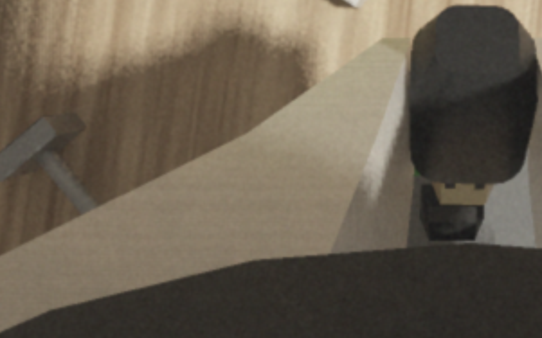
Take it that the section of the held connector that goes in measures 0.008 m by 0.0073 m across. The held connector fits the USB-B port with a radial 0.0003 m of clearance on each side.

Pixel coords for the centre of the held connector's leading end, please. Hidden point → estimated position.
(463, 178)

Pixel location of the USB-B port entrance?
(452, 212)

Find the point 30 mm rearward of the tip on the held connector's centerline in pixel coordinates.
(476, 50)

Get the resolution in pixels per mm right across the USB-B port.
7.5

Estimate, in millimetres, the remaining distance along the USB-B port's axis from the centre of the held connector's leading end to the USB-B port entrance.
7.3 mm

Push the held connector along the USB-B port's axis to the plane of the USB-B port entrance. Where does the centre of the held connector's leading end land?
(463, 199)

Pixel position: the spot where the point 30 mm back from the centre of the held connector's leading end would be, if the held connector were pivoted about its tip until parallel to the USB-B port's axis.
(463, 60)

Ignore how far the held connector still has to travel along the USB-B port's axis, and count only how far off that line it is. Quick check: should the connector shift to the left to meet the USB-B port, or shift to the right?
It should shift to the left.

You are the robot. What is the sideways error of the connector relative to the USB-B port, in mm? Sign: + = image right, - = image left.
+1.5 mm

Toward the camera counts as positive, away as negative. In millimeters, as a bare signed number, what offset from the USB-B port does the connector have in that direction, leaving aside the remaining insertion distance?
-1.7

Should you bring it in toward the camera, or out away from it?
In toward the camera

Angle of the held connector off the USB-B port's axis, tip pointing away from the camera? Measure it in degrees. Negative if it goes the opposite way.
-2

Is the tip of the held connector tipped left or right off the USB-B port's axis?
Left

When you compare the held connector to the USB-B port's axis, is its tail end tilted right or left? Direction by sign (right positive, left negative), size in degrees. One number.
3

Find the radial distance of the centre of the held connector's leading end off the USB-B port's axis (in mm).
2.2 mm
